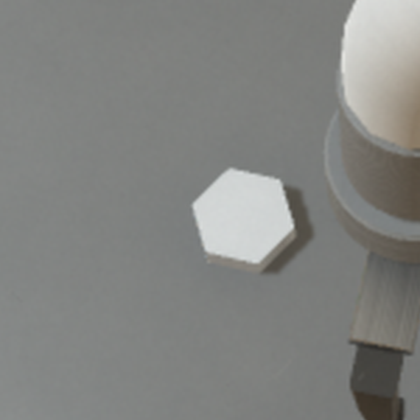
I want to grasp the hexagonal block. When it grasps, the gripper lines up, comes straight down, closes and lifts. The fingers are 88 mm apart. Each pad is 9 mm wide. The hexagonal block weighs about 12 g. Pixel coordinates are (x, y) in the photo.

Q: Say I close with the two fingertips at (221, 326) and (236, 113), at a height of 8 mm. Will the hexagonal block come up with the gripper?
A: Yes
